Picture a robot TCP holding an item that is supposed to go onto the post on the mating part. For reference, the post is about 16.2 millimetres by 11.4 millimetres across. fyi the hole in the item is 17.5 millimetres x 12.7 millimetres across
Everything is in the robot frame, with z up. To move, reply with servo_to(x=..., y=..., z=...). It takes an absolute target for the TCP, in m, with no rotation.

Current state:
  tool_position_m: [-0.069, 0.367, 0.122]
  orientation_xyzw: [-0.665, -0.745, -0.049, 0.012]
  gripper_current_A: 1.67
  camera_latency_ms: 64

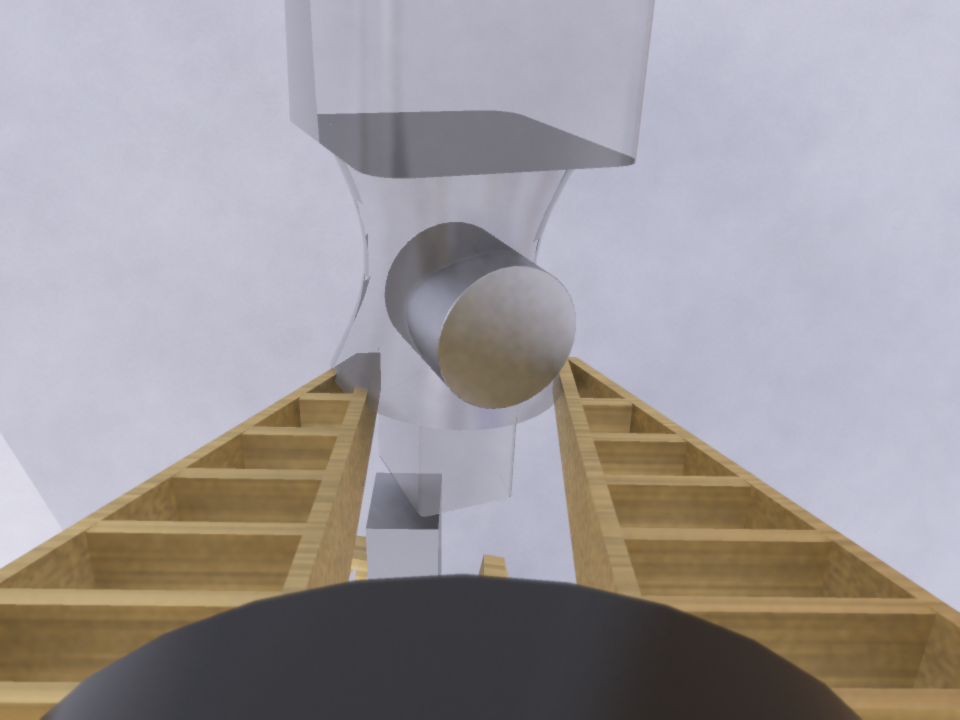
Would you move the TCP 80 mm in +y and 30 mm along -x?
servo_to(x=-0.099, y=0.447, z=0.122)
